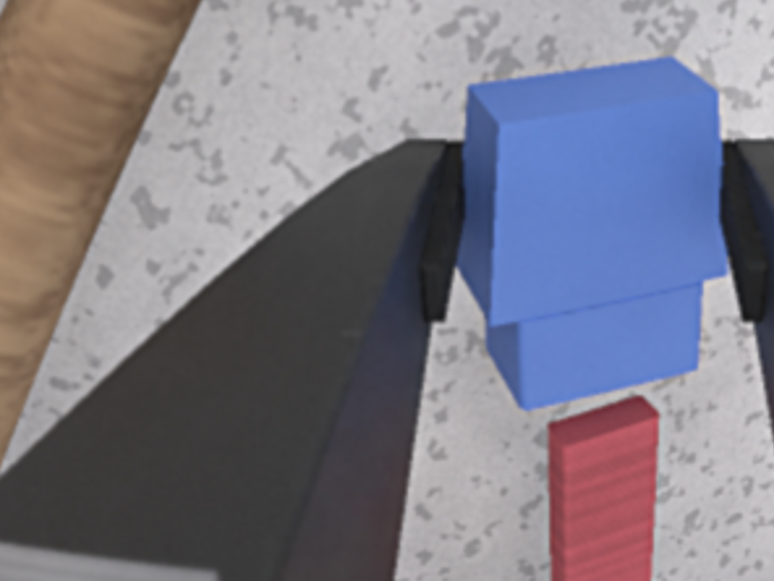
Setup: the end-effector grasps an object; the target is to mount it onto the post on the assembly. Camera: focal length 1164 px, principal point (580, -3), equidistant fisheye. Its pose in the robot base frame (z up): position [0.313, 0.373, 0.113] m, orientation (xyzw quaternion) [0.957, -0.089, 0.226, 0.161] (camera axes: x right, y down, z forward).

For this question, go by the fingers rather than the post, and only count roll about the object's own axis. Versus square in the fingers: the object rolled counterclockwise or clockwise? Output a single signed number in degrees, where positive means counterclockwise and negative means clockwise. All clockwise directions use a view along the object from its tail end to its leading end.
21.3
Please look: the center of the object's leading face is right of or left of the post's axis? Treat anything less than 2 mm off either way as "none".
none
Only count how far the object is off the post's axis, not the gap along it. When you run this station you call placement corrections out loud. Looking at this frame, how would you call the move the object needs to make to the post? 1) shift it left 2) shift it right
2
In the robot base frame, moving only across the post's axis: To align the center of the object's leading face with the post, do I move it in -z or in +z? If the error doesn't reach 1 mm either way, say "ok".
+z
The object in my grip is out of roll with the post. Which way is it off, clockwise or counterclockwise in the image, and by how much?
Clockwise, by 6.1°.
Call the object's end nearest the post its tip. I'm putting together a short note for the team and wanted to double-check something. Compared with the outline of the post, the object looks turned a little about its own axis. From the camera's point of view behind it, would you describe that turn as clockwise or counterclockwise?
Clockwise
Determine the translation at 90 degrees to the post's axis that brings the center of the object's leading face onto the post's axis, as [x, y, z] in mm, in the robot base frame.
[-0.1, 0.0, 3.1]
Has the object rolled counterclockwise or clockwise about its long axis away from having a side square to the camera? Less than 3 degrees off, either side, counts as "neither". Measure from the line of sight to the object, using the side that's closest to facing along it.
Counterclockwise
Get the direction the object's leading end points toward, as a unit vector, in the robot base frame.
[-0.11, -0.99, 0.00]
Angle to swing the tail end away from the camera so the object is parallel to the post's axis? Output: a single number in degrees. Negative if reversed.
0.0
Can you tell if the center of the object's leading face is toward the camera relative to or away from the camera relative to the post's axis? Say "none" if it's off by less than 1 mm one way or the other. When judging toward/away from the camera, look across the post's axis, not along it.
Away
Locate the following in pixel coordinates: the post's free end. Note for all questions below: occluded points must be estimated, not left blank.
(603, 419)
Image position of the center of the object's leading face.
(590, 360)
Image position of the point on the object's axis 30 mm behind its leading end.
(592, 98)
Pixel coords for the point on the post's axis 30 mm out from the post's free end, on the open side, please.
(606, 168)
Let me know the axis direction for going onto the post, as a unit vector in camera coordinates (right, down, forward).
[0.00, 0.95, 0.30]
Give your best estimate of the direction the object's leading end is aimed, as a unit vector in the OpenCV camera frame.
[0.00, 0.95, 0.30]
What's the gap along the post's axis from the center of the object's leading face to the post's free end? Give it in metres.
0.0060 m
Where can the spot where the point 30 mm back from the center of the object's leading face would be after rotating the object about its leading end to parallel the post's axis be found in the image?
(592, 98)
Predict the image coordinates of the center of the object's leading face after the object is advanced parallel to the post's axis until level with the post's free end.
(590, 404)
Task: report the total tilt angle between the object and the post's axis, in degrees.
0.0 degrees
